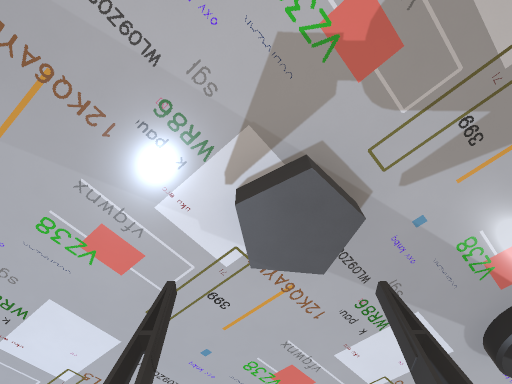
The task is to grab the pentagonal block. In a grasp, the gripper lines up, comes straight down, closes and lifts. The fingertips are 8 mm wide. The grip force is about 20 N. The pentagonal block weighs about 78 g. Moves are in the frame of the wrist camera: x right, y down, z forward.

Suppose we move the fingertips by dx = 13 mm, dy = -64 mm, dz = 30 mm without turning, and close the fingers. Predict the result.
A finger catches its edge, and pushes it aside.

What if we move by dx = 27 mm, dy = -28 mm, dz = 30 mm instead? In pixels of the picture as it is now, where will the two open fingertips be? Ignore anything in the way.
(236, 223) and (403, 223)

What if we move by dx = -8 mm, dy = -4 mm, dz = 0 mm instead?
(159, 279) and (359, 279)
